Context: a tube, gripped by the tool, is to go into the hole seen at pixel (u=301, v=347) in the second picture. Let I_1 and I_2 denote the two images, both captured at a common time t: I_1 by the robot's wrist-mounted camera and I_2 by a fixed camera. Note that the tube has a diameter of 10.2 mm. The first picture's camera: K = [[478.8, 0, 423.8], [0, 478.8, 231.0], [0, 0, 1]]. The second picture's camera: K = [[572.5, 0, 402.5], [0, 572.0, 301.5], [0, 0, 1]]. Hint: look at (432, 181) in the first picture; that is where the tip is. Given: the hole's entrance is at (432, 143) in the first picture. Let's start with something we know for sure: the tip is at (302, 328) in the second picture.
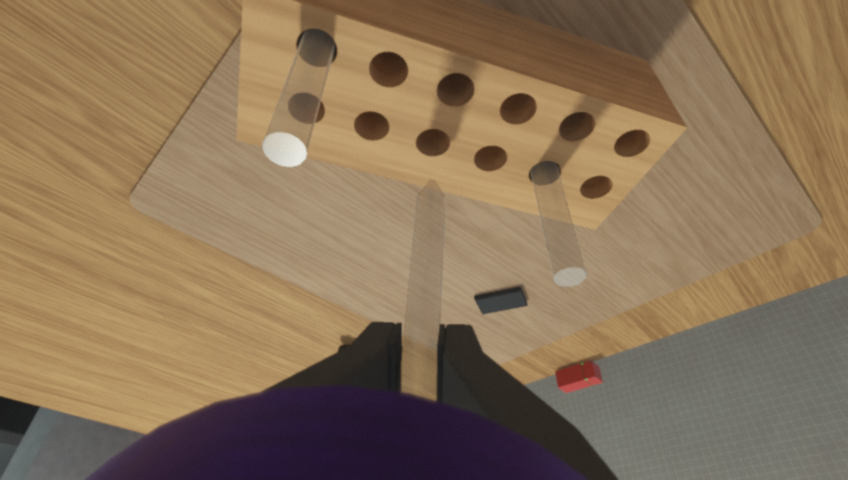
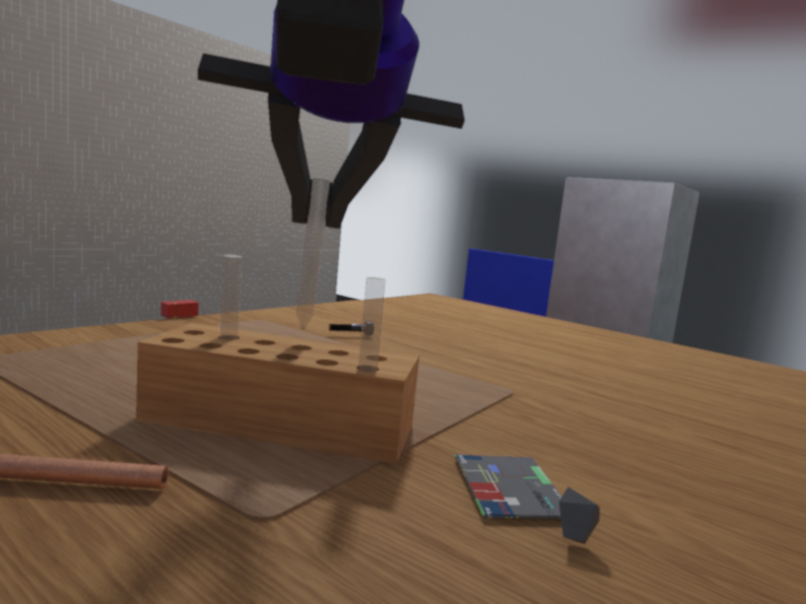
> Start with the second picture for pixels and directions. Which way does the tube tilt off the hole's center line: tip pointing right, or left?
left
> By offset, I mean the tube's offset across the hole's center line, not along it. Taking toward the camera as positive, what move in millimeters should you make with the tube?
11 mm
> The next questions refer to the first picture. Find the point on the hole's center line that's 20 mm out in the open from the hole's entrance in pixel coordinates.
(433, 180)
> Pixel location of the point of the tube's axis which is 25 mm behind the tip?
(428, 233)
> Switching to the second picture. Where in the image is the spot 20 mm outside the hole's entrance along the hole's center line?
(303, 314)
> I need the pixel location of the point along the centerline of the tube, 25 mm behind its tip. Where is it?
(308, 288)
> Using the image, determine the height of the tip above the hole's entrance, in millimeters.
9 mm
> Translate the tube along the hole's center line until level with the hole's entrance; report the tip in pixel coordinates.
(301, 343)
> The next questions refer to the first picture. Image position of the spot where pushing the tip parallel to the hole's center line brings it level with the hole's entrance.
(432, 165)
